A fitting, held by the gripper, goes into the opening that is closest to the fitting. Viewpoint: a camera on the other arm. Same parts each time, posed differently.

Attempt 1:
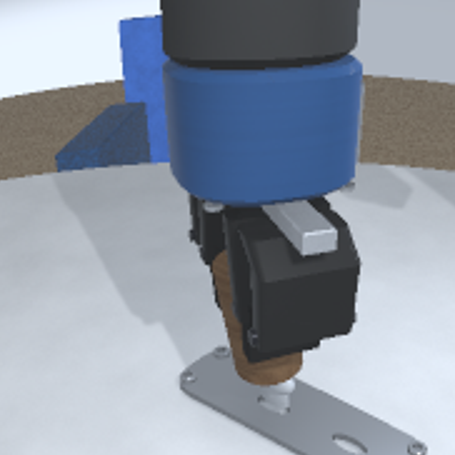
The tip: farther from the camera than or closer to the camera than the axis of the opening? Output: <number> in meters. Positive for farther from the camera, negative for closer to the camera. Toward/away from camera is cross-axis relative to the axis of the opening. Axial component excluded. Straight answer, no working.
-0.002
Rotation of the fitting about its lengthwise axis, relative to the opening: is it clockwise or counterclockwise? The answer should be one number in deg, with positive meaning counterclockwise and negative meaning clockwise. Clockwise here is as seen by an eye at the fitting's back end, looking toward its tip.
-7
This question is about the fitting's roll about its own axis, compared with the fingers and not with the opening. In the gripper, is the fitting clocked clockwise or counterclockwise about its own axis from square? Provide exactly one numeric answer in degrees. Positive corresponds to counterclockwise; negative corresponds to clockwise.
+24
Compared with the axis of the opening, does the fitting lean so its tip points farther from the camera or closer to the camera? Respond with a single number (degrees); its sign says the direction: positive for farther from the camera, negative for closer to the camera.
+4
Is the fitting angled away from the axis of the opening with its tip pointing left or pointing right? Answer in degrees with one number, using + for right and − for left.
+6
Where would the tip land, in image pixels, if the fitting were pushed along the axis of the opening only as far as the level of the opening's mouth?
(276, 407)

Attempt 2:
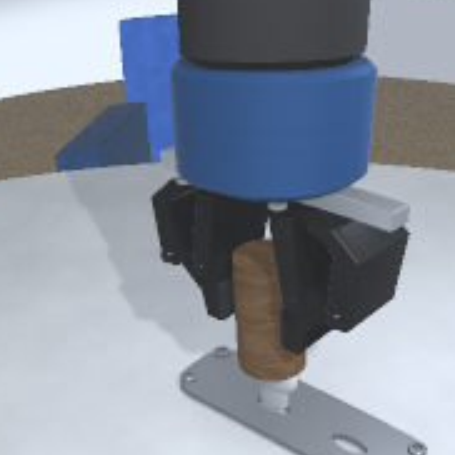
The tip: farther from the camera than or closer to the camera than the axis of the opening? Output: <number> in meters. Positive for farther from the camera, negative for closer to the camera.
0.000
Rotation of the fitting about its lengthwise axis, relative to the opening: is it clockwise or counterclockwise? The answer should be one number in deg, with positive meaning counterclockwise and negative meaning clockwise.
0
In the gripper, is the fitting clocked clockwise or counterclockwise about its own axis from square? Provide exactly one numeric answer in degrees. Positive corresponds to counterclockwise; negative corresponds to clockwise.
0
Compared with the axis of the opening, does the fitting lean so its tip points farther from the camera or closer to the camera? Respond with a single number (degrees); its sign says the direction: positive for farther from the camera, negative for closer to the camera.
0
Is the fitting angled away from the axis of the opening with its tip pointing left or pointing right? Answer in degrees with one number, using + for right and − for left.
0
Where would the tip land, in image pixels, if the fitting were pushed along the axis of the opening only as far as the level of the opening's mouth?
(273, 404)

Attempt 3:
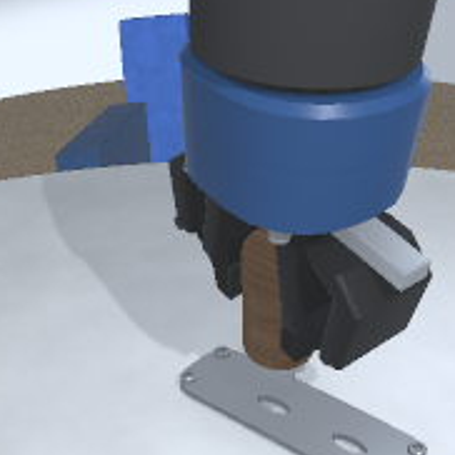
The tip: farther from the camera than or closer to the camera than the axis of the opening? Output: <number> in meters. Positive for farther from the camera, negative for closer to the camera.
-0.001
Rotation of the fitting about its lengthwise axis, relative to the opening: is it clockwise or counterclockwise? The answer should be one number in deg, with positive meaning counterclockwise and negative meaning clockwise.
+7
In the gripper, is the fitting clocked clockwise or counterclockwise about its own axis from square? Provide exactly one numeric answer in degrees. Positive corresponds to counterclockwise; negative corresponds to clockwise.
+19
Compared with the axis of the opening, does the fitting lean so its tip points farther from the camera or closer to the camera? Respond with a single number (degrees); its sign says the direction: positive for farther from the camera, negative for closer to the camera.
+16
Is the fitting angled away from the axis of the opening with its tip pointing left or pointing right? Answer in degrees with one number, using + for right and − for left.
-2
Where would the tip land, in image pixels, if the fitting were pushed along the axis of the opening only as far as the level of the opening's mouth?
(277, 405)

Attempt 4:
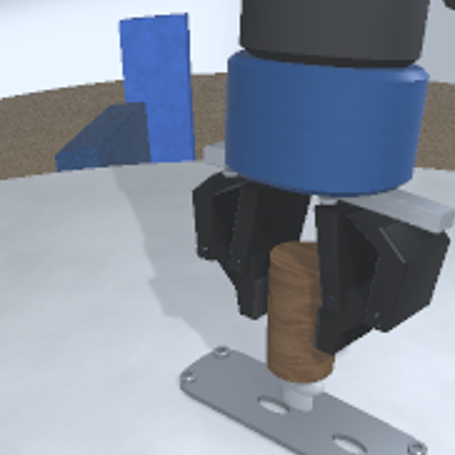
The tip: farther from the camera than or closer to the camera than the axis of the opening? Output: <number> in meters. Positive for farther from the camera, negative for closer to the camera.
-0.001
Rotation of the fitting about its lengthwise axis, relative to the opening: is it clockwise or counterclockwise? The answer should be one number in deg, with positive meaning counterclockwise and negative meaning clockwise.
-1
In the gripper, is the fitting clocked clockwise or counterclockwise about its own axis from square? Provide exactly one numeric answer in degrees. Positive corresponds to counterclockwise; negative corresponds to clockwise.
0
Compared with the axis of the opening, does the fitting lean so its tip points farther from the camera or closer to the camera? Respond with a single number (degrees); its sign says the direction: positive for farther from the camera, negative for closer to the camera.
-1
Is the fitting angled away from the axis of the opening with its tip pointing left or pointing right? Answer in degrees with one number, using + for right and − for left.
-3
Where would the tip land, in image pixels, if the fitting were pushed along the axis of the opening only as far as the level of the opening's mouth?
(296, 405)

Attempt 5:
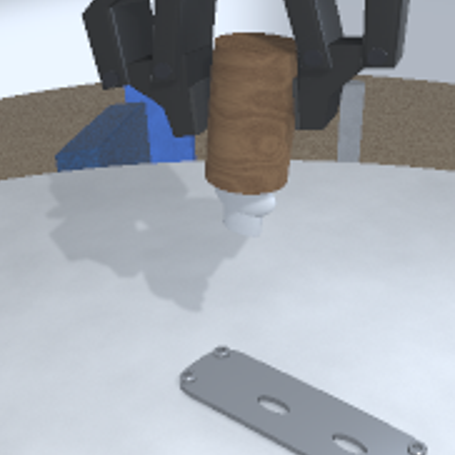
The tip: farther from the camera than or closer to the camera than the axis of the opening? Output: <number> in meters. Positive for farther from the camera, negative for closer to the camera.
+0.005
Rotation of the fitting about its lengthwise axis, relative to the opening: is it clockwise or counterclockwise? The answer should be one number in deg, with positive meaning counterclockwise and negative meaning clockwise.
+6
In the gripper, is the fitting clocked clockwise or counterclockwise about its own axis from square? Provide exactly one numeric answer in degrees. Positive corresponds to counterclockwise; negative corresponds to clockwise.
-21
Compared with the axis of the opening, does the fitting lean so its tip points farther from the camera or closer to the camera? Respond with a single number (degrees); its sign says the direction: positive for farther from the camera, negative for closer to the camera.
+5
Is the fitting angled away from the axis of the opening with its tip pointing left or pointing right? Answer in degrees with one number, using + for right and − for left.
-6
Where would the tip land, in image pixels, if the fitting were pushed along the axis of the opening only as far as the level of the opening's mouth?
(250, 397)

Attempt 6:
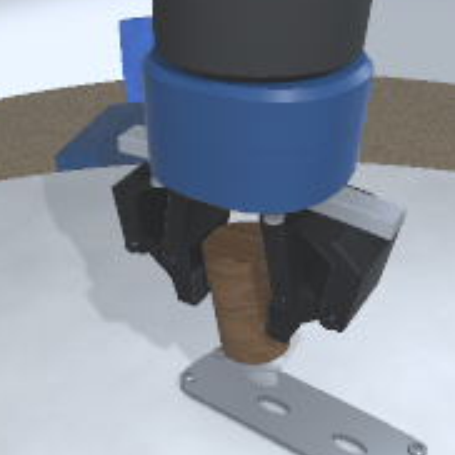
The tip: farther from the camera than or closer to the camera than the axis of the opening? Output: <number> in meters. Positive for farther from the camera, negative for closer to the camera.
+0.004
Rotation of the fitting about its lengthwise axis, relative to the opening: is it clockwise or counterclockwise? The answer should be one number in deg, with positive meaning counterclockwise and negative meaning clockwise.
+6
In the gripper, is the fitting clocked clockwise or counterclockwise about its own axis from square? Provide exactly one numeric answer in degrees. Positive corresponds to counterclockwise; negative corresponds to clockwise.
-4
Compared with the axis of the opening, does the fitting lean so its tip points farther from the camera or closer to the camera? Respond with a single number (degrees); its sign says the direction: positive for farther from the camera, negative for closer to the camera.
+6
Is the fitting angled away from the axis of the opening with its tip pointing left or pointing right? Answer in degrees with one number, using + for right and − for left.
+4
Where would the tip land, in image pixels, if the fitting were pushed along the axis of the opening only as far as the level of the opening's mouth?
(262, 398)
